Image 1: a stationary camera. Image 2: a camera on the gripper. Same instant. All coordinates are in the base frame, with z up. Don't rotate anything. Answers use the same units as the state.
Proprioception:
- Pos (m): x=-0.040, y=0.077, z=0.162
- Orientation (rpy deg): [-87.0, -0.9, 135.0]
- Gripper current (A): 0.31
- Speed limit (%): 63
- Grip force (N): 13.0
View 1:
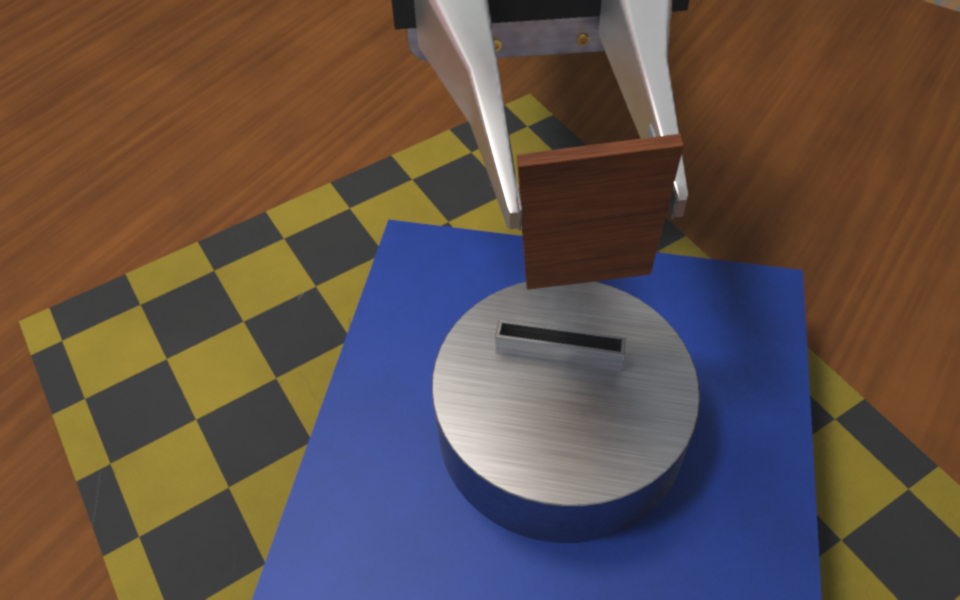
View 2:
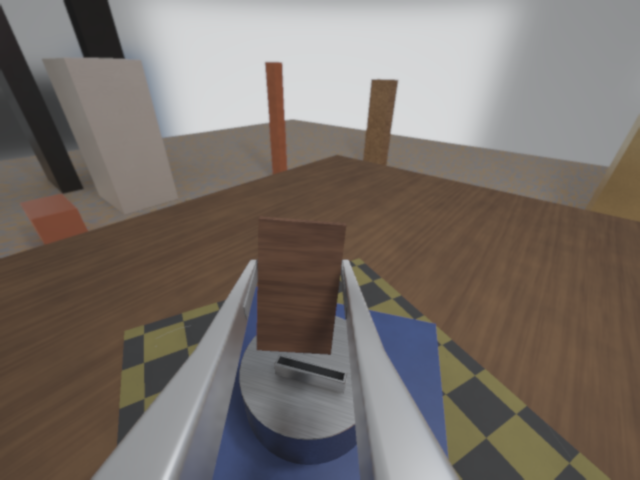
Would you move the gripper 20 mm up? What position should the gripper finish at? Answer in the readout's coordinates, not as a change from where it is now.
x=-0.040, y=0.077, z=0.182

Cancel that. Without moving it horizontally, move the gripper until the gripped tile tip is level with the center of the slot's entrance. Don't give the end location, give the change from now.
x=0.000, y=0.000, z=-0.024
